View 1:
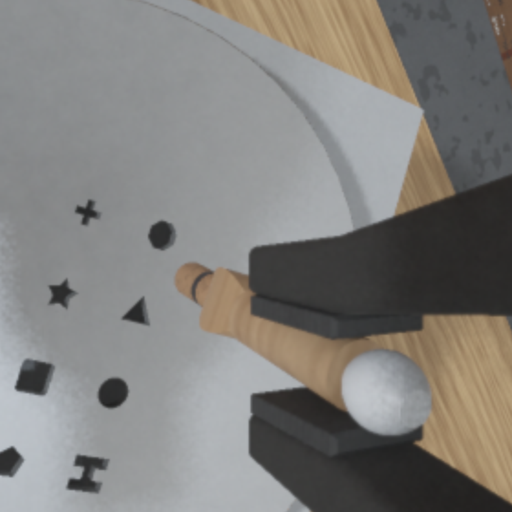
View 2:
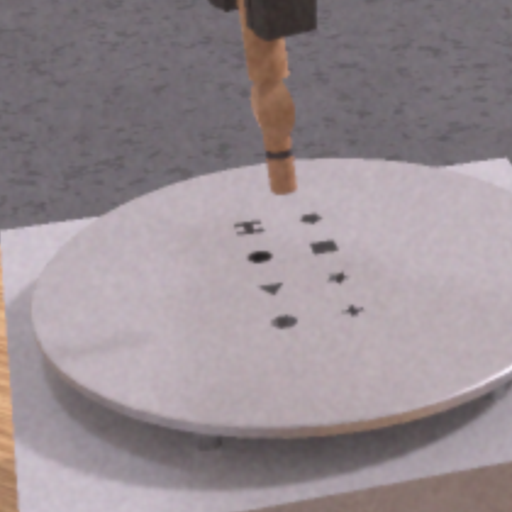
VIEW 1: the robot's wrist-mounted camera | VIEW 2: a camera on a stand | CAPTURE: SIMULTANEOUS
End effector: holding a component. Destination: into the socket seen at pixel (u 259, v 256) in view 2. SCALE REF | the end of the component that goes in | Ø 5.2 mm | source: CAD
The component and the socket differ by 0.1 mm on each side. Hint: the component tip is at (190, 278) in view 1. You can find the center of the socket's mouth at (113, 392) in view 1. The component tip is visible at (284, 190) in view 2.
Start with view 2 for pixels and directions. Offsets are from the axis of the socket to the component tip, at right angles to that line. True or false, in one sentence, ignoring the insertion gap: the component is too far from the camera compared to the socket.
False, it is not too far from the camera.
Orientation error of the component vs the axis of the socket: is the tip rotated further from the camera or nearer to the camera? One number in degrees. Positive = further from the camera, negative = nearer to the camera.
-4
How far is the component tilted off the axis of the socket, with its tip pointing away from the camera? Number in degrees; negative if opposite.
-4
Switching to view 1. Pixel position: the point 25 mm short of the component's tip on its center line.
(265, 322)
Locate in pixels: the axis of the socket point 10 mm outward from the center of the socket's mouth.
(130, 408)
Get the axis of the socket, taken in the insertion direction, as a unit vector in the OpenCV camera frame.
[-0.47, -0.05, 0.88]
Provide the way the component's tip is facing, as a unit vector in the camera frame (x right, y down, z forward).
[-0.46, -0.13, 0.88]
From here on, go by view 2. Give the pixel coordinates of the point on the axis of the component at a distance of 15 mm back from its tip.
(273, 114)
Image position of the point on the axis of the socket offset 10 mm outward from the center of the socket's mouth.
(254, 214)
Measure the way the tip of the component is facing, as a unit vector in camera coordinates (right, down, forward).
[0.07, 0.82, 0.57]
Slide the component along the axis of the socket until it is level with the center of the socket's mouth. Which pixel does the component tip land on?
(296, 306)
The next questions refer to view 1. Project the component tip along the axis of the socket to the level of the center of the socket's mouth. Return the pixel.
(135, 258)
